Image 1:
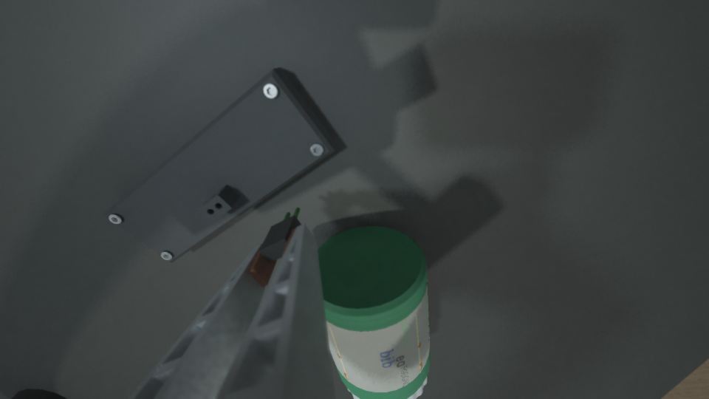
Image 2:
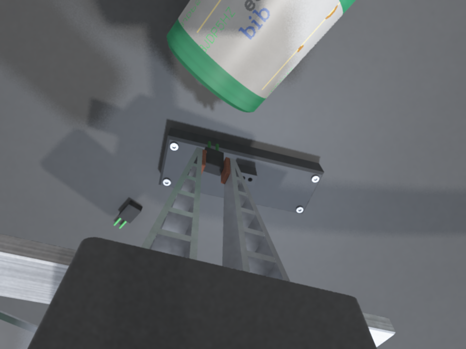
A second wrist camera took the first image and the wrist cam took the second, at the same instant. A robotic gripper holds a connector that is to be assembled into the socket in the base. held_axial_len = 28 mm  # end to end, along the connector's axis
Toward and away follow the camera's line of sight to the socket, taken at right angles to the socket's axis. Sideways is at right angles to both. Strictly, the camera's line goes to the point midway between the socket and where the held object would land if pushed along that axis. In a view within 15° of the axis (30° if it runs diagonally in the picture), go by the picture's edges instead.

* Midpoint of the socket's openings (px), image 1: (214, 209)
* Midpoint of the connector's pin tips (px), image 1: (293, 211)
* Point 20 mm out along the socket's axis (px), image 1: (191, 236)
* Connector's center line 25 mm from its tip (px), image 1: (278, 246)
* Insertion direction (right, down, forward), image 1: [-0.03, -0.49, 0.87]
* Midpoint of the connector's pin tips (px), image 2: (213, 143)
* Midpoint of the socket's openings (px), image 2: (246, 178)
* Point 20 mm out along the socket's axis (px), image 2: (249, 196)
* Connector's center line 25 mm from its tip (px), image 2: (212, 166)
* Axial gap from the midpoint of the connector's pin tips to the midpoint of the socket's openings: 2 mm
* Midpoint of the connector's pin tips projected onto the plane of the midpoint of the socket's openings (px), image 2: (213, 142)
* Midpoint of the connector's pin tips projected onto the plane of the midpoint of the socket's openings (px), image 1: (293, 209)

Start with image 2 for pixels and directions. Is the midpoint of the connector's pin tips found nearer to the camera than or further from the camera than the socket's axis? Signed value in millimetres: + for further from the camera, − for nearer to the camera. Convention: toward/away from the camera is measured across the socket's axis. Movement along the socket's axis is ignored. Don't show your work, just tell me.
-29

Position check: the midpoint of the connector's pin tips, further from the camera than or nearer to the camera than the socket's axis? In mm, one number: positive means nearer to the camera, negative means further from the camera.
29

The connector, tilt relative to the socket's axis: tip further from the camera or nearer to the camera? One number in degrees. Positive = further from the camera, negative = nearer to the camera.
-3

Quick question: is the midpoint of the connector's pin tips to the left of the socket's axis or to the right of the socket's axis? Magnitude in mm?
Left, 20 mm

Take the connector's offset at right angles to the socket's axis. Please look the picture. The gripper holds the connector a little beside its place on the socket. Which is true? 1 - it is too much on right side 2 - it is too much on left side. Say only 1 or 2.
2

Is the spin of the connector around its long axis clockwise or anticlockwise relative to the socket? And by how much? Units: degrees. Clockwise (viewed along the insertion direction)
Clockwise, 6°
